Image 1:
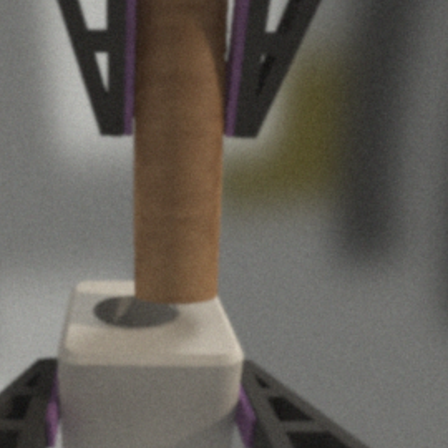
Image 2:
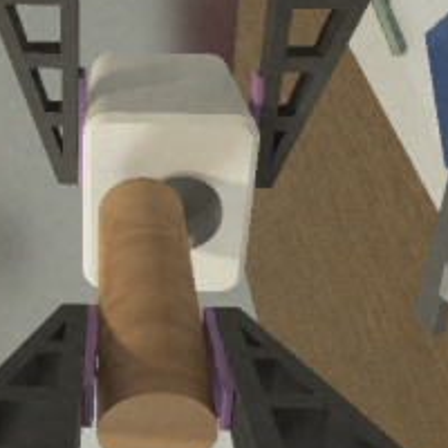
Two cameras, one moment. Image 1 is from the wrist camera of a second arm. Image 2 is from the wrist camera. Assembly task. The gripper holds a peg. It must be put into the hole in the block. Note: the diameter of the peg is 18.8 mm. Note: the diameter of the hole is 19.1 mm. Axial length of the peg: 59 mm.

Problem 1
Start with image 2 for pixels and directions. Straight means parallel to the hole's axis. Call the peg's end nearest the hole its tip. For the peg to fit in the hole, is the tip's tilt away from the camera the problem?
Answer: No

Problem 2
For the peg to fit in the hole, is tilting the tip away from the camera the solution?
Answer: Yes

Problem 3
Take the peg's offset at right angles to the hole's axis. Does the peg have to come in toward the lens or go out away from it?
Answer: out

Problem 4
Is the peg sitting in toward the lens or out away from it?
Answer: in

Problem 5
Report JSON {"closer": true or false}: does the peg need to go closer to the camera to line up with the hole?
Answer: {"closer": false}

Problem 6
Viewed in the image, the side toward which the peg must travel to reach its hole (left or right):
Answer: Right
